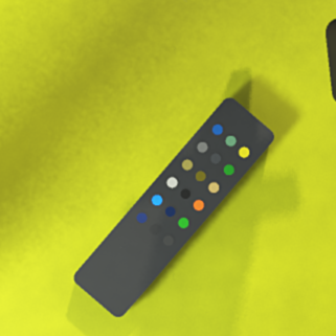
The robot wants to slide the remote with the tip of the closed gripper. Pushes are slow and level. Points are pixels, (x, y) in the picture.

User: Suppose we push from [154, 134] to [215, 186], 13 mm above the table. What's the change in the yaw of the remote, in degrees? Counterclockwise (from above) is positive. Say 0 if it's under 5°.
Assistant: -25
